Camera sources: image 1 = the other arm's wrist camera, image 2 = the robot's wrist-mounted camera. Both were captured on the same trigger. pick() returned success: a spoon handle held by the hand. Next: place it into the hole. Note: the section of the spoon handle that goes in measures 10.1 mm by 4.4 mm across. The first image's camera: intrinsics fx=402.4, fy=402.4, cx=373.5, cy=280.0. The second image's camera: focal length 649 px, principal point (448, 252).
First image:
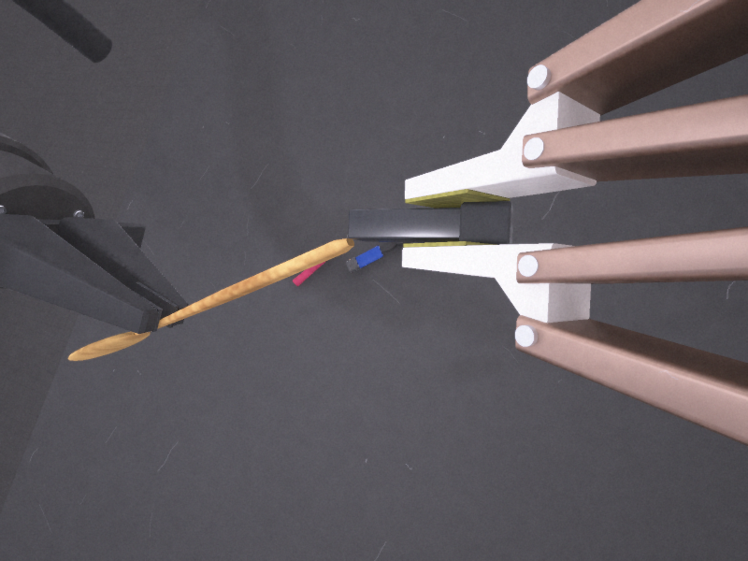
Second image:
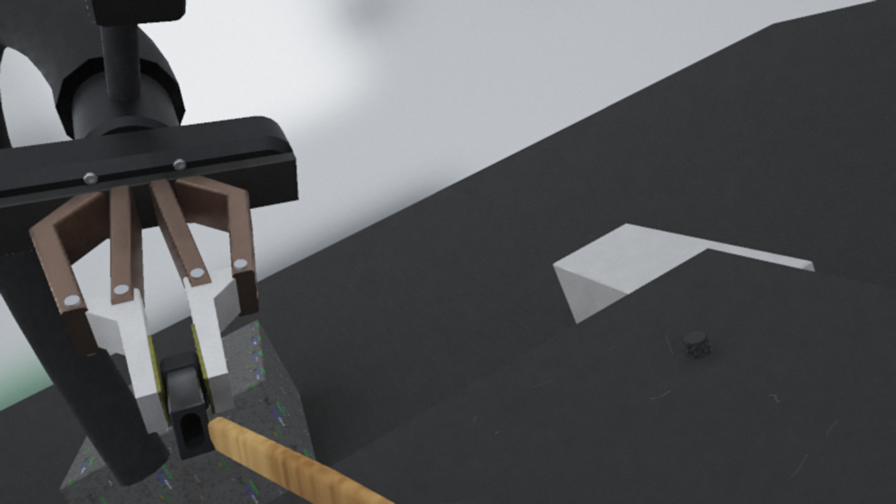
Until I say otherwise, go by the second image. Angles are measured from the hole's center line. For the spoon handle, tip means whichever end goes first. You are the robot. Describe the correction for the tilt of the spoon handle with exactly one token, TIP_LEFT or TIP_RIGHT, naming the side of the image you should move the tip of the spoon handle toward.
TIP_RIGHT
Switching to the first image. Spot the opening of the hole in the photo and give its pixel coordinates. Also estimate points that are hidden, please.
(357, 226)
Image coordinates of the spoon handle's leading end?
(350, 242)
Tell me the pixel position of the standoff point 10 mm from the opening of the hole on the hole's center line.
(331, 226)
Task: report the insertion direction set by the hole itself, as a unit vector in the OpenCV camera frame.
[0.93, 0.05, -0.36]
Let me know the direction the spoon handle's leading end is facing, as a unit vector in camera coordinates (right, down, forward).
[0.87, -0.33, -0.36]
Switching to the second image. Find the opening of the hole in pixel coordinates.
(192, 431)
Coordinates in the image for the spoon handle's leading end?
(213, 430)
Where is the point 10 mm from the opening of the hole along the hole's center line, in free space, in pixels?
(195, 445)
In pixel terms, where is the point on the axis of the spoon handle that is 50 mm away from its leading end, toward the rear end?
(318, 484)
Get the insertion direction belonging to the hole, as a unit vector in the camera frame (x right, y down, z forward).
[-0.42, -0.13, 0.90]
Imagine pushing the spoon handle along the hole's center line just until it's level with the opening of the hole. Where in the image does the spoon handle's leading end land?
(212, 427)
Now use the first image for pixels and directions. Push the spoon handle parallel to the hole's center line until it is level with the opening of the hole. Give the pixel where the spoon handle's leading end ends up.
(357, 242)
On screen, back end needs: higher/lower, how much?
Higher, 22°
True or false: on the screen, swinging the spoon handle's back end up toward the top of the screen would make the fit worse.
False
